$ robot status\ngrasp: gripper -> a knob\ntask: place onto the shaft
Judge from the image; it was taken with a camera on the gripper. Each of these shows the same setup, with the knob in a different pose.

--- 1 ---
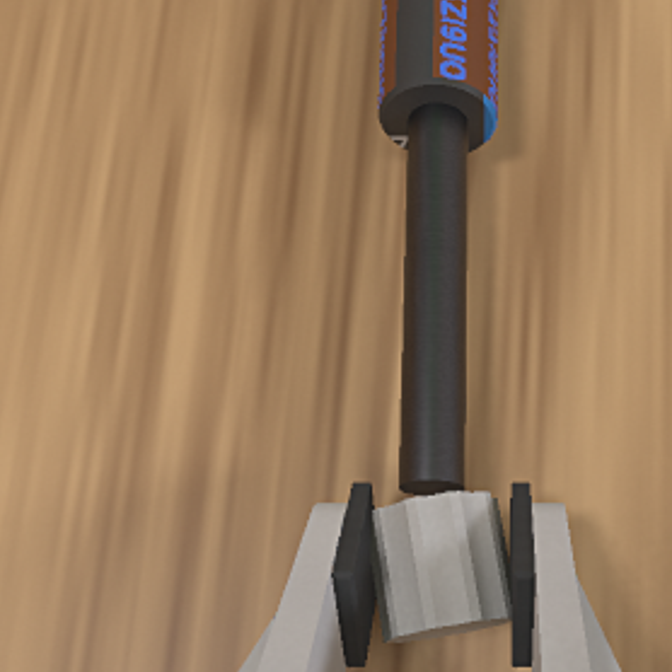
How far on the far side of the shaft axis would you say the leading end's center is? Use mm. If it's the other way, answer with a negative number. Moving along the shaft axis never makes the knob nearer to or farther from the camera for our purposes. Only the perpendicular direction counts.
1.3

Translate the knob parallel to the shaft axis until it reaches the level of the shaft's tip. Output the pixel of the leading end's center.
(431, 491)

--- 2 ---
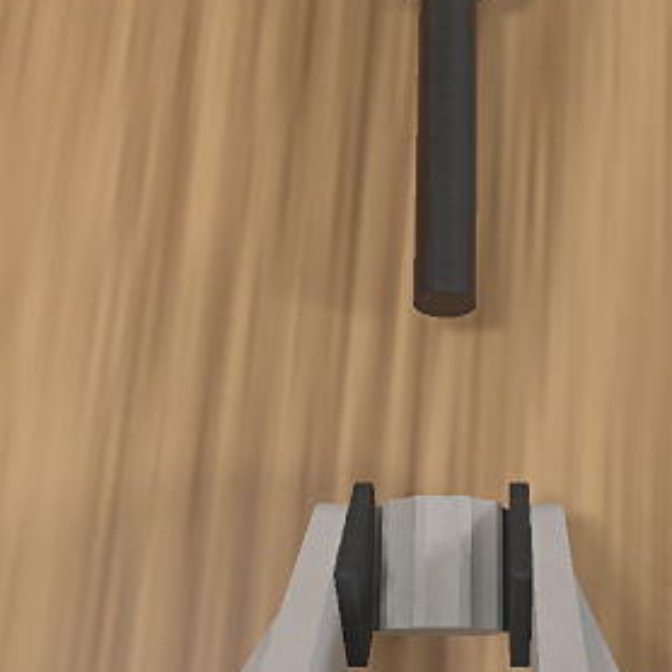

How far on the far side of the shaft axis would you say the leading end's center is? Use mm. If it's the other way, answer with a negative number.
0.0

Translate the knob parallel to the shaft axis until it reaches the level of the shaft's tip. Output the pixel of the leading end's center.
(444, 304)

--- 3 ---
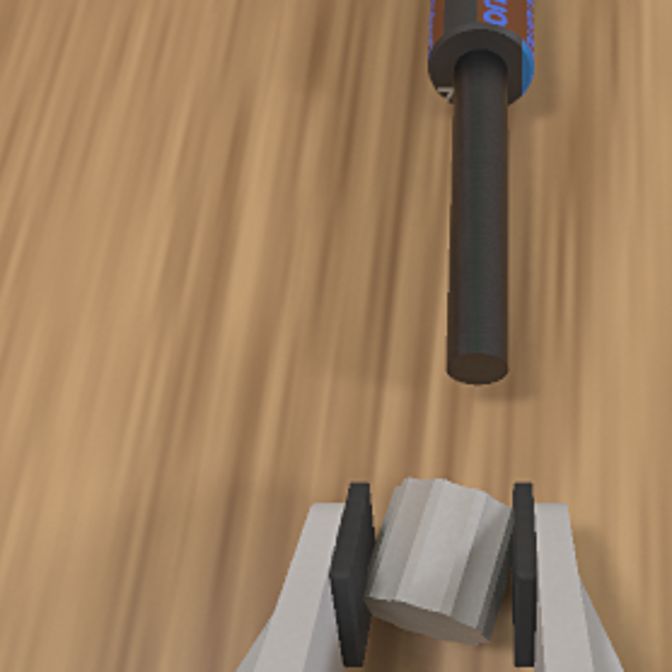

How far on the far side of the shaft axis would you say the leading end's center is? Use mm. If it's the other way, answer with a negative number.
1.2

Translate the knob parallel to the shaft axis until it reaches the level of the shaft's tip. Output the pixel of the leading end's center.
(461, 373)

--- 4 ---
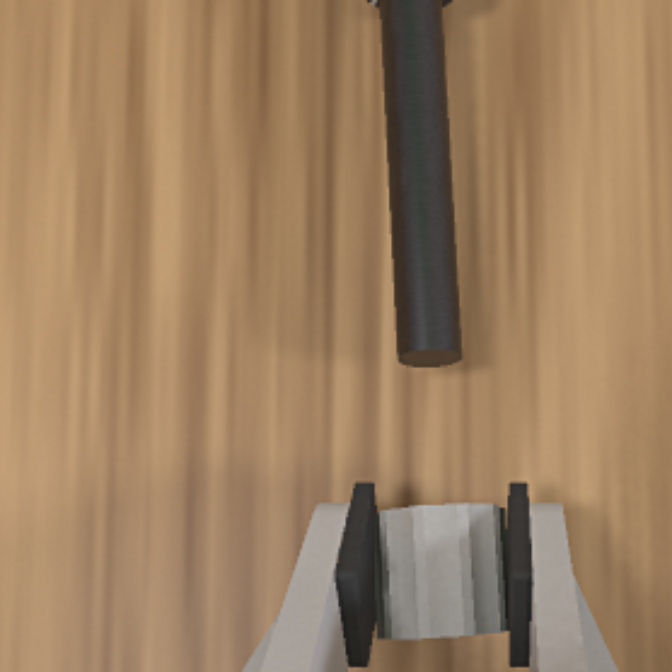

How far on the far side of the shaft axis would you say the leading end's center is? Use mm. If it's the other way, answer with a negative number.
0.0

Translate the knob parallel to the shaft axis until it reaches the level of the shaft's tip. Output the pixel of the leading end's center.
(430, 358)

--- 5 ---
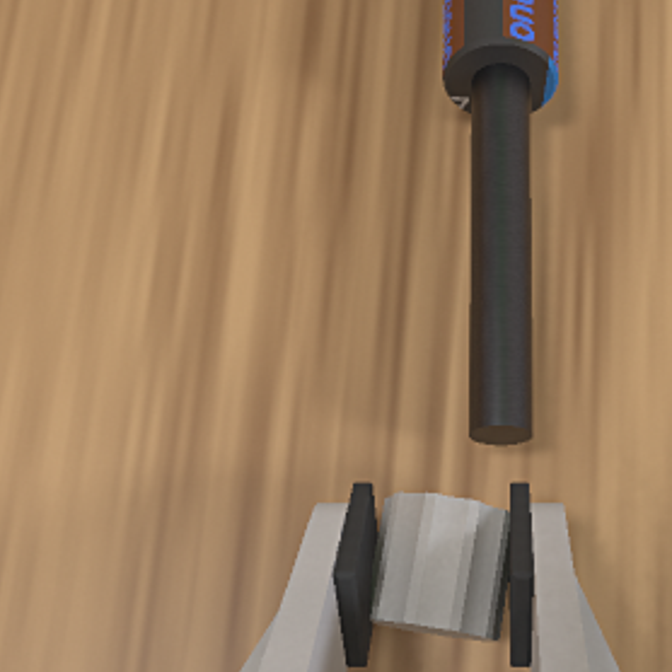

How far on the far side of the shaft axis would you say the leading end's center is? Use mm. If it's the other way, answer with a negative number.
0.0

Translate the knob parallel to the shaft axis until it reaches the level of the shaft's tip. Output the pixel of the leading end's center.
(452, 435)

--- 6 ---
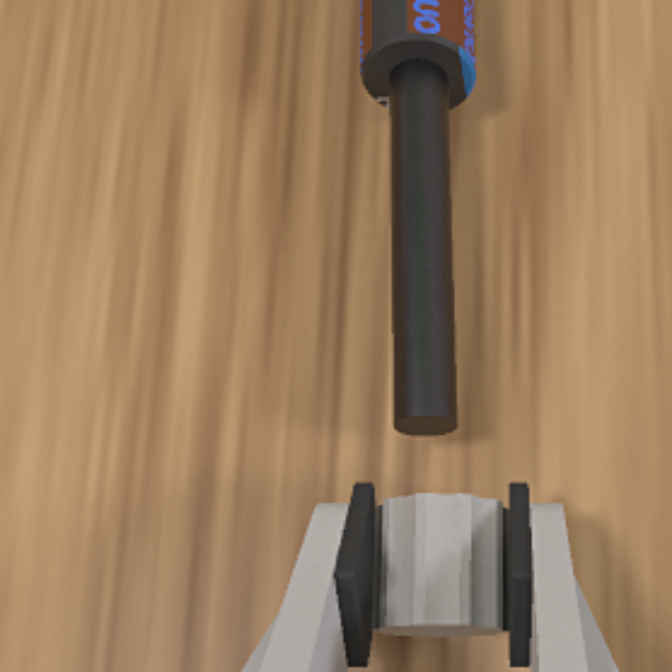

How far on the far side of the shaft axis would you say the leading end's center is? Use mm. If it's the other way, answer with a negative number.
-0.5

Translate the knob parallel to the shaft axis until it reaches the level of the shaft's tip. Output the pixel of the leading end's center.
(440, 424)

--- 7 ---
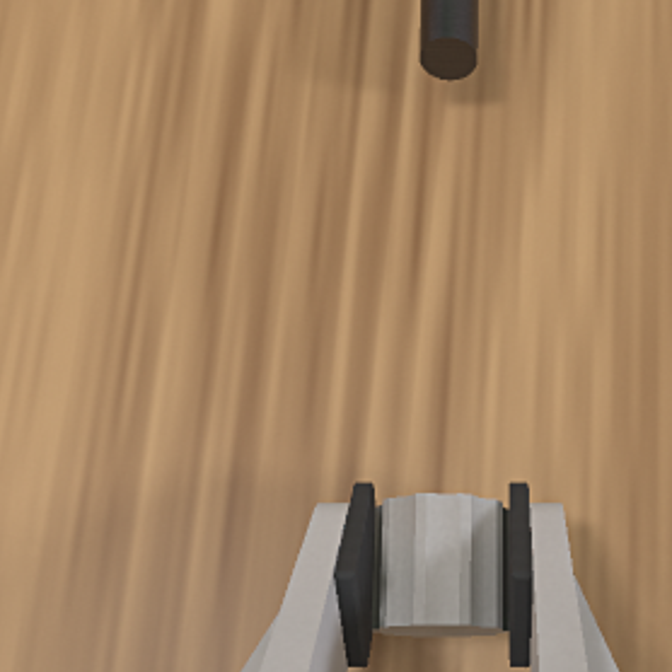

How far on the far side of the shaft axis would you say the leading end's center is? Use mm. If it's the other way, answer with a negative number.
0.0

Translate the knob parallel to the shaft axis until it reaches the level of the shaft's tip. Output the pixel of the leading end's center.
(448, 59)

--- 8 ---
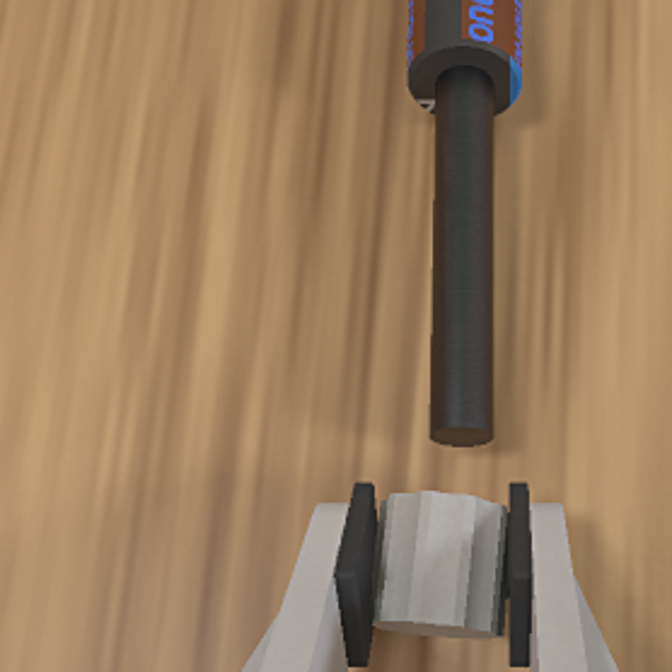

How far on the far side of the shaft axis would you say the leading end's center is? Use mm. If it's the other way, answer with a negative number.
0.0

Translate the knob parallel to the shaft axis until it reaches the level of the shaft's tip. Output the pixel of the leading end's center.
(448, 437)
